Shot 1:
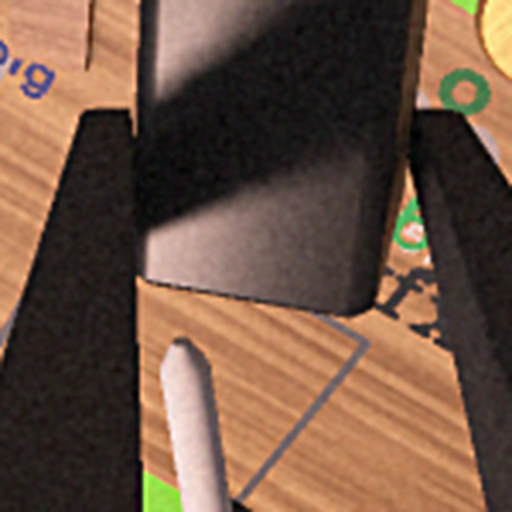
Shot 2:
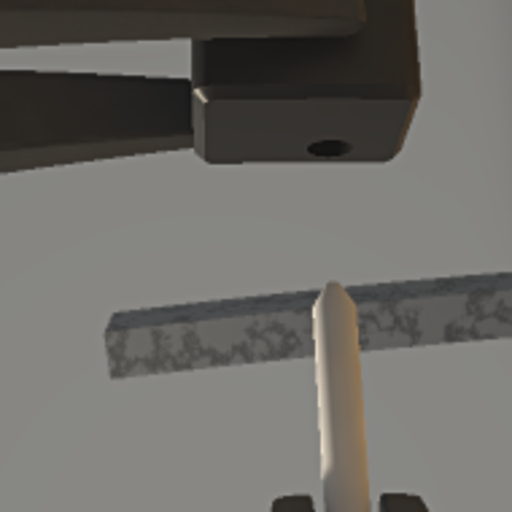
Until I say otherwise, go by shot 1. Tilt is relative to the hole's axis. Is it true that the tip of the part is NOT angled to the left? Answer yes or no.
no
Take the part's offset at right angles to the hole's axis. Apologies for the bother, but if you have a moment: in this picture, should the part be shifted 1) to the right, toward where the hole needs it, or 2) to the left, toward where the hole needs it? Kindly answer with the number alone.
1
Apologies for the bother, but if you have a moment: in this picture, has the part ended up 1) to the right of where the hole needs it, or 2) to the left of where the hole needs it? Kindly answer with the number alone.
2
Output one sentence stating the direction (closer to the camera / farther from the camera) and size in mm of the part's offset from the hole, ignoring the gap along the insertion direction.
The part is 0.8 mm farther from the camera.
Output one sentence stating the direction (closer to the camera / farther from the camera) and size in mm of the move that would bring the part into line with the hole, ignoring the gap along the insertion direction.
Move it 0.8 mm closer to the camera.
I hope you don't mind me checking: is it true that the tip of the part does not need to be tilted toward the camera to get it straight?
No
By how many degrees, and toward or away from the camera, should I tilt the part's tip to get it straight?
2 degrees, toward the camera.
